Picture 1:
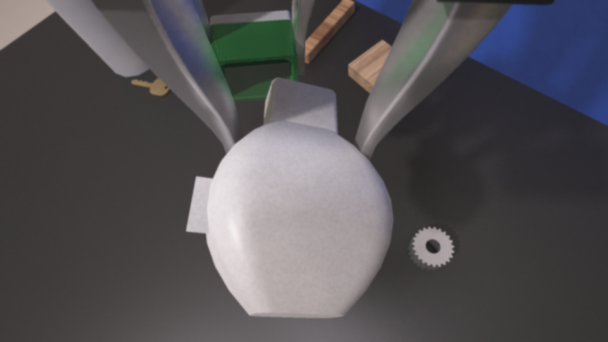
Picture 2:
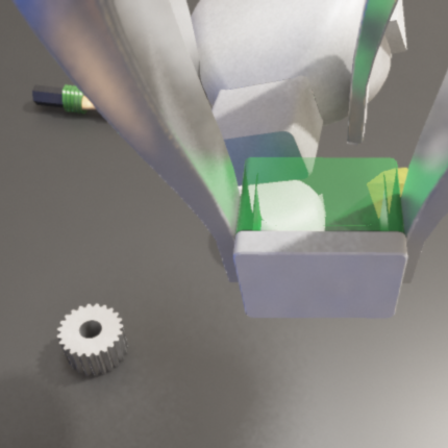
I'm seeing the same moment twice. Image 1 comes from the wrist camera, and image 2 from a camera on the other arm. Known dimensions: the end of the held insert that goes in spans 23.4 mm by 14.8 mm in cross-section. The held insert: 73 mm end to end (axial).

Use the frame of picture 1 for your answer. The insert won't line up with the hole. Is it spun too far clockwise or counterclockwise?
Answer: It's spun 17° too far clockwise.
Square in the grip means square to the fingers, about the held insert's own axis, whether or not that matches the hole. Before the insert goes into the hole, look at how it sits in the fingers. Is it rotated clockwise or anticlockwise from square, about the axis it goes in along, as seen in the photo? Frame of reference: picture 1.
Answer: It's rotated clockwise from square.
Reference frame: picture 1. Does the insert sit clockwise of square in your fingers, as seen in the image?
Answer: Yes
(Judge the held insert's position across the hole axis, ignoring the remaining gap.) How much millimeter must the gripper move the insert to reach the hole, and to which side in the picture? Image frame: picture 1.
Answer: 14.8 mm to the left
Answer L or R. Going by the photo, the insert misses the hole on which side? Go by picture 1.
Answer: R
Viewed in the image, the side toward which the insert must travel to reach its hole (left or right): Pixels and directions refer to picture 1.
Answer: Left
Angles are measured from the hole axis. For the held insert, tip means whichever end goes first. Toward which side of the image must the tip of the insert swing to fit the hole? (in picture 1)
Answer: Left
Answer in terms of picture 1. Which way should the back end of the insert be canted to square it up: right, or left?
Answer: It should be canted right.
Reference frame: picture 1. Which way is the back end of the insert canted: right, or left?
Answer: It's canted left.
